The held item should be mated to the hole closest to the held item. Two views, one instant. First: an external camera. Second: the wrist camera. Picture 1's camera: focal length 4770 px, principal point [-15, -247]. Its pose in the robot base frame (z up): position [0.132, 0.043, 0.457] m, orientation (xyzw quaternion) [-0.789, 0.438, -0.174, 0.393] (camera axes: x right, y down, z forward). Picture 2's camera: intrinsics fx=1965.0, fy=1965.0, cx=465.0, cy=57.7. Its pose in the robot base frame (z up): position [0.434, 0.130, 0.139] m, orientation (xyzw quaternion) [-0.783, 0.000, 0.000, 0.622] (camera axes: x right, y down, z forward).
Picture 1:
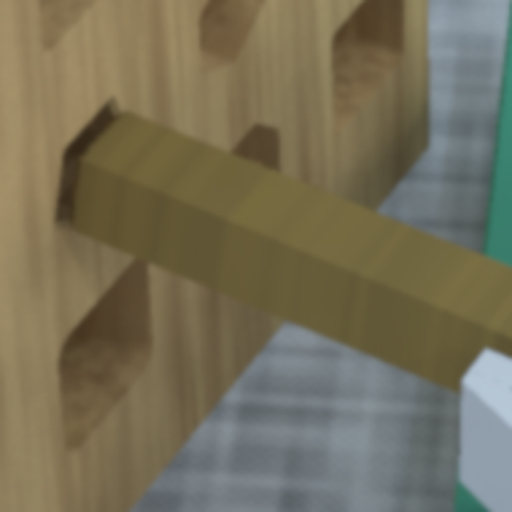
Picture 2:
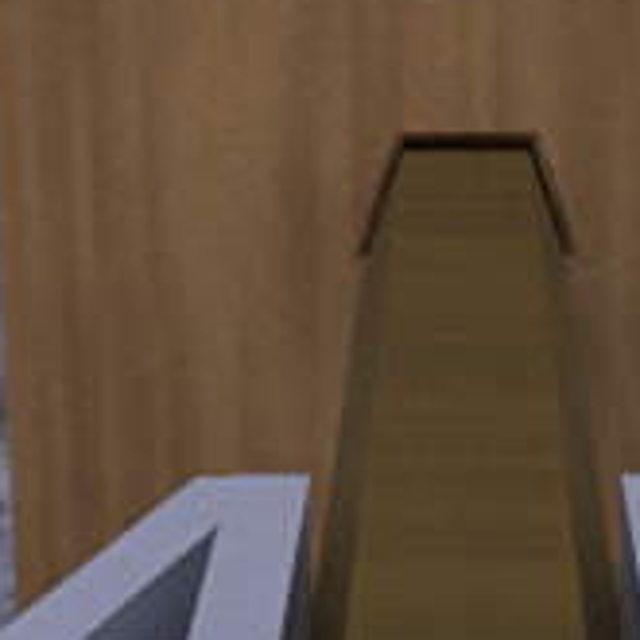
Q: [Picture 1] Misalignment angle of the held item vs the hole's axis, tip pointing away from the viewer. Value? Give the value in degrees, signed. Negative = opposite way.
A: 0
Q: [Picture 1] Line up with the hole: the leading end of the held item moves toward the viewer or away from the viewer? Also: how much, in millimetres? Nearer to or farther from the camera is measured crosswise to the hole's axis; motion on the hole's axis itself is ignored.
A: 0.0 mm
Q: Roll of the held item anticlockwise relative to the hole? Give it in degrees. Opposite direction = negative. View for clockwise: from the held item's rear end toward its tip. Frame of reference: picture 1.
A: 0
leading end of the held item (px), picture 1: [99, 171]
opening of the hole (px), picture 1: [92, 167]
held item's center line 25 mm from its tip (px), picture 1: [297, 254]
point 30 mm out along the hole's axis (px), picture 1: [330, 266]
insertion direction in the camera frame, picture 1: [-0.83, -0.31, 0.47]
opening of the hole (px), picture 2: [467, 226]
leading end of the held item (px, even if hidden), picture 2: [465, 230]
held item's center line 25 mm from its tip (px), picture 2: [465, 366]
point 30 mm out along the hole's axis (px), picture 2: [467, 393]
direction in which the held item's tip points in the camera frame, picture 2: [0.00, -0.23, 0.97]
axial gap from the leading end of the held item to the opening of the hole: 1.0 mm
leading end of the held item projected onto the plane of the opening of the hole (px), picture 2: [465, 226]
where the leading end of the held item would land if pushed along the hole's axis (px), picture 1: [91, 168]
